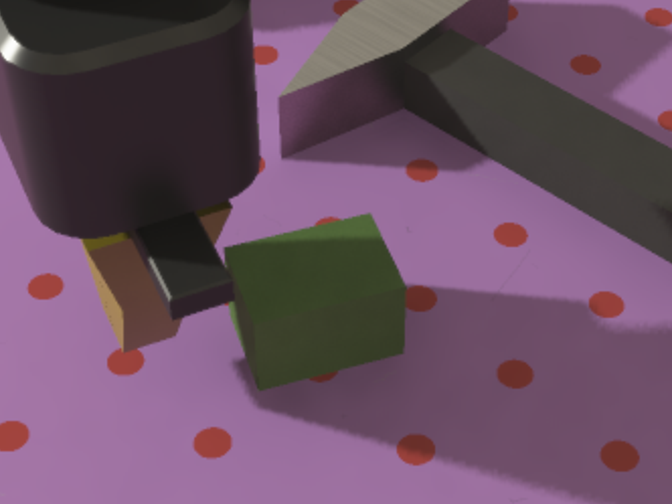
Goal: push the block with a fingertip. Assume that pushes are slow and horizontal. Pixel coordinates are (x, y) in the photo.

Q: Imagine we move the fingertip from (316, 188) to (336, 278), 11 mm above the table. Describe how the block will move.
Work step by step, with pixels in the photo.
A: In the photo, it goes mostly down.
The center of mass is at (315, 301).
The push's line passes right of the center of mass.
Pushing down, right of the center of mass, turns it clockwise.
Answer: It slides, and turns clockwise by about 25° (seen from above).
